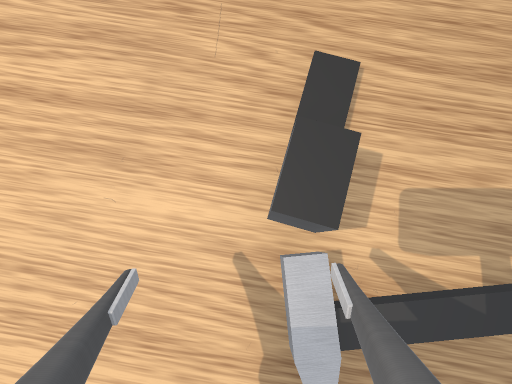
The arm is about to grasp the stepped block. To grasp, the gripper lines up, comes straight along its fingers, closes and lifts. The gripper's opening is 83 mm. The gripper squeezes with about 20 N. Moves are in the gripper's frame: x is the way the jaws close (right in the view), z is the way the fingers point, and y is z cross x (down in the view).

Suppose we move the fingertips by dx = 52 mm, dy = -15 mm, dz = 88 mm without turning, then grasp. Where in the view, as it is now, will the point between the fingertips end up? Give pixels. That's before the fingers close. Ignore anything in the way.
(316, 165)

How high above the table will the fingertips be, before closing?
9 mm

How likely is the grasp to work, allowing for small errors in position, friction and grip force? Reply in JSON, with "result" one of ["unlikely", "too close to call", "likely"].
{"result": "likely"}
